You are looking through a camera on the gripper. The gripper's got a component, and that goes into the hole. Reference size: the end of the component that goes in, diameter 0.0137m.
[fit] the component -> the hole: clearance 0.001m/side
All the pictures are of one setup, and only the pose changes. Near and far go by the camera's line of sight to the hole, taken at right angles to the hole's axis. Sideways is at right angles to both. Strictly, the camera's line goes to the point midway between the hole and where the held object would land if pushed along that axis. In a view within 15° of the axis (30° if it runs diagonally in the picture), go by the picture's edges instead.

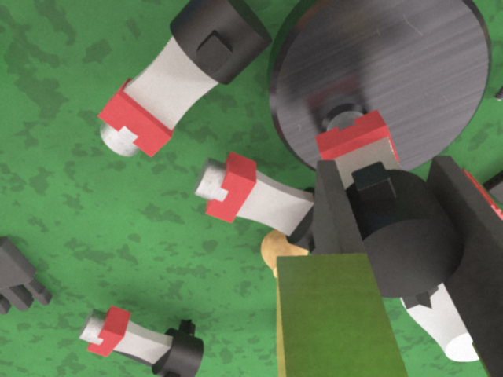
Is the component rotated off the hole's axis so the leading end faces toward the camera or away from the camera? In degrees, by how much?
0°
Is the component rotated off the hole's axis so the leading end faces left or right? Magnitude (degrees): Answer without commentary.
0°
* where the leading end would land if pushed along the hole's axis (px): (346, 126)
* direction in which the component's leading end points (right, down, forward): [-0.02, -0.58, 0.81]

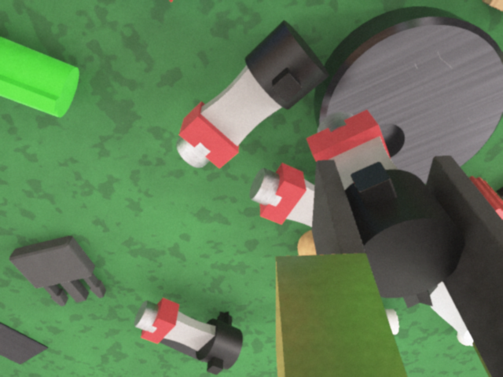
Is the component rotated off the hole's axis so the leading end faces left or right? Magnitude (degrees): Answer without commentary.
left, 3°
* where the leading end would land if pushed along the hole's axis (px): (328, 106)
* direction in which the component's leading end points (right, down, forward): [-0.08, -0.58, 0.81]

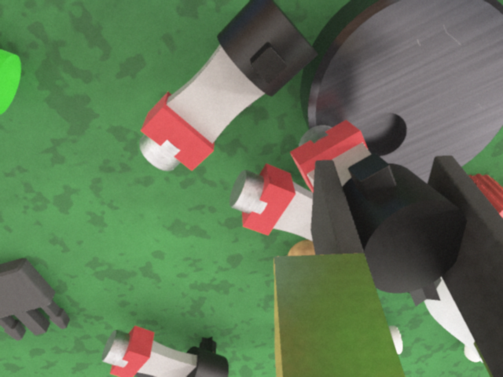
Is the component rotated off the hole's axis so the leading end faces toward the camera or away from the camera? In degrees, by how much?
0°
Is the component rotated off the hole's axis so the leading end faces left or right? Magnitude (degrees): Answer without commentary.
left, 10°
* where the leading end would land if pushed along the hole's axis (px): (317, 142)
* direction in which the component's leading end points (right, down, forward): [-0.20, -0.46, 0.87]

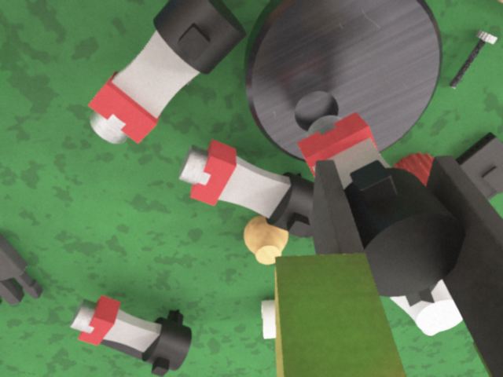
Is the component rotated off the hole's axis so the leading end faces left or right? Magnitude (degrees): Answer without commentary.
left, 5°
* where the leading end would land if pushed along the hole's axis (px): (316, 112)
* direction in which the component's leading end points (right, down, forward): [-0.15, -0.54, 0.82]

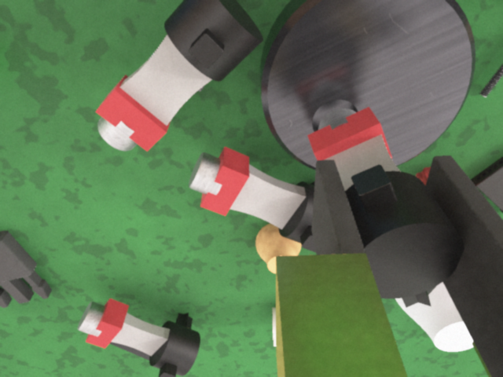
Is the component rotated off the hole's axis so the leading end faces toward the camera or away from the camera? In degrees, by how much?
toward, 3°
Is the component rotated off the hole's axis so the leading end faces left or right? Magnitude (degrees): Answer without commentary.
left, 2°
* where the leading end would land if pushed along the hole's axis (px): (335, 116)
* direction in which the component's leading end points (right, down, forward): [-0.08, -0.61, 0.79]

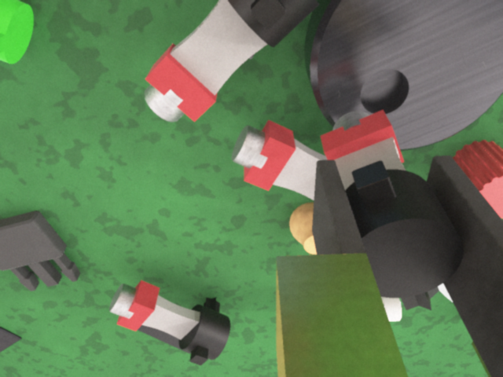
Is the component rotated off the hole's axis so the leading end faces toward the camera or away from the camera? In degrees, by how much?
away, 1°
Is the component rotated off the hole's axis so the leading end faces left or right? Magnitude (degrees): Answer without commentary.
right, 2°
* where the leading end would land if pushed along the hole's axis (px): (347, 115)
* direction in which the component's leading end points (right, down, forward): [0.02, -0.58, 0.81]
